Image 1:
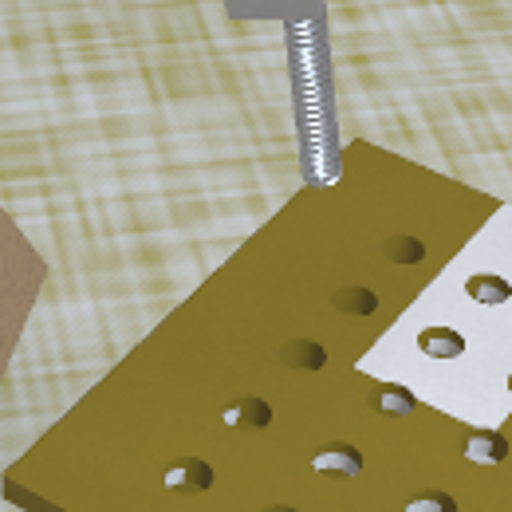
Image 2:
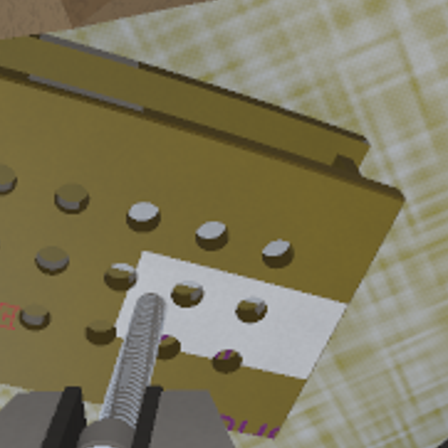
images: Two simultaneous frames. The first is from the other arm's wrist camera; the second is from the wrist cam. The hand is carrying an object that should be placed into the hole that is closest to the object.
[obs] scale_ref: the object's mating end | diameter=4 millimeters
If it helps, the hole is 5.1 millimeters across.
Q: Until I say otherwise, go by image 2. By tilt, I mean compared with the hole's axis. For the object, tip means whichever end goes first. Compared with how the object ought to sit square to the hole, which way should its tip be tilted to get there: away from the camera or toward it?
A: Toward it
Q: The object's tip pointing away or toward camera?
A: away
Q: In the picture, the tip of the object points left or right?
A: right
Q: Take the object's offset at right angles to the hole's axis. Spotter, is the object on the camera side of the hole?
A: Yes
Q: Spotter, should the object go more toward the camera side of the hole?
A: No
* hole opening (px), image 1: [302, 355]
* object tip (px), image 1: [322, 173]
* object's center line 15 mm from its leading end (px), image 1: [309, 55]
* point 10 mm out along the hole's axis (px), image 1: [312, 284]
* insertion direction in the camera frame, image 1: [-0.03, 0.66, 0.75]
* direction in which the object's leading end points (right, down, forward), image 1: [0.17, 0.55, 0.81]
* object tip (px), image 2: [151, 306]
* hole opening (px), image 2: [143, 217]
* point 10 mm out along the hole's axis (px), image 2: [146, 253]
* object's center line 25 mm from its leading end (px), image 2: [119, 419]
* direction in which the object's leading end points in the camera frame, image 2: [-0.02, -0.46, 0.89]
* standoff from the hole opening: 23.8 mm
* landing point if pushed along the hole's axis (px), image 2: [143, 213]
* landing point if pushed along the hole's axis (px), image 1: [296, 353]
